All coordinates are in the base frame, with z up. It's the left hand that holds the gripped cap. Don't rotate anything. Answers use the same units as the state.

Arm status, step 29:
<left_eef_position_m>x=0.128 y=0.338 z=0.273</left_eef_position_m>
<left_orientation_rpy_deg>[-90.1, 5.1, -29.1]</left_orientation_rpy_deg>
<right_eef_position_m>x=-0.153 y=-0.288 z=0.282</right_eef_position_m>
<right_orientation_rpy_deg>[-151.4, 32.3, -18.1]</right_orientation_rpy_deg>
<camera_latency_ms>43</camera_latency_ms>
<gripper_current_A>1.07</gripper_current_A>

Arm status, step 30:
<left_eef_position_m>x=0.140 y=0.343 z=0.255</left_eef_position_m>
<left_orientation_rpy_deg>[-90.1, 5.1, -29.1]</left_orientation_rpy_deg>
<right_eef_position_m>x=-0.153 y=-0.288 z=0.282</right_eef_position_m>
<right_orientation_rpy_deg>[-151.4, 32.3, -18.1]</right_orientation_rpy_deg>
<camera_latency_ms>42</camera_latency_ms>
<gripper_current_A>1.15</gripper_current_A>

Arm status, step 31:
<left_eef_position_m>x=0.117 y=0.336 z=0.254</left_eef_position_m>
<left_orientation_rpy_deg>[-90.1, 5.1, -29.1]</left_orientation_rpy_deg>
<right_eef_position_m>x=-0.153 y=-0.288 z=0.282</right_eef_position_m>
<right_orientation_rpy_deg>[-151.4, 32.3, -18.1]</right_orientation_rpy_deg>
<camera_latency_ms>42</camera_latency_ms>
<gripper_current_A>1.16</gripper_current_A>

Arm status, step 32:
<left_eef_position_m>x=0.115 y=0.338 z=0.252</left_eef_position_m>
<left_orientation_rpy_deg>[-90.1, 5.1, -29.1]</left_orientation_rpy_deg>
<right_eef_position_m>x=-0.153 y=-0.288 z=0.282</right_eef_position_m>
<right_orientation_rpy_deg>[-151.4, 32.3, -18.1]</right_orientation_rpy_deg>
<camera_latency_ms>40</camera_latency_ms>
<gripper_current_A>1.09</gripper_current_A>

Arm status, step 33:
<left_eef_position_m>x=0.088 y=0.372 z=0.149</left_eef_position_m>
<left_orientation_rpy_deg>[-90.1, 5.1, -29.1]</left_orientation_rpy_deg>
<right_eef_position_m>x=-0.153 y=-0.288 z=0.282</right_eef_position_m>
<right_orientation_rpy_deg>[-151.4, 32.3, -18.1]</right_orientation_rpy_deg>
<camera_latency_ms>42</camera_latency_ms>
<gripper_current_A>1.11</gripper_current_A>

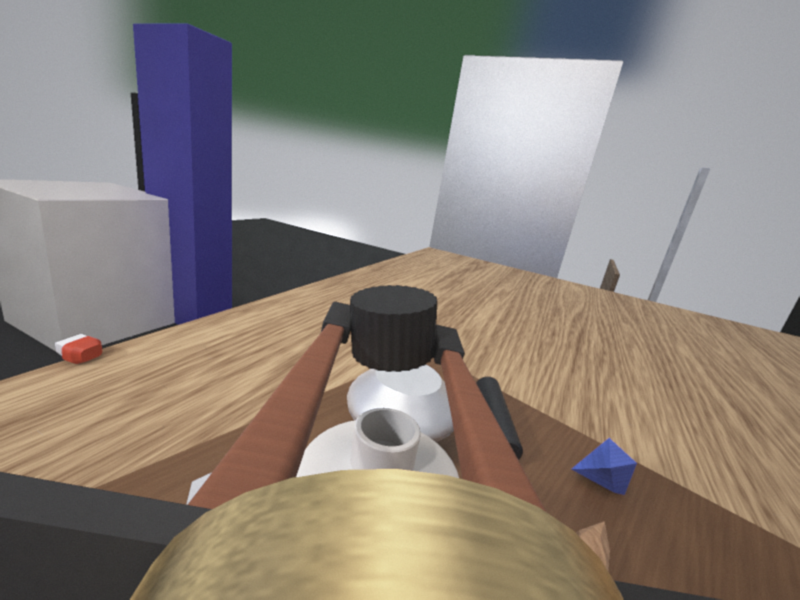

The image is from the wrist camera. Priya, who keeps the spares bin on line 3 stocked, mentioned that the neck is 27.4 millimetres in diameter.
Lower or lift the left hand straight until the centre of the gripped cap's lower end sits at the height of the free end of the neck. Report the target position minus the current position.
x=0.000 y=0.000 z=-0.031

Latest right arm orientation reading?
[-151.4, 32.3, -18.1]

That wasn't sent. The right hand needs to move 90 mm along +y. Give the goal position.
x=-0.153 y=-0.198 z=0.282
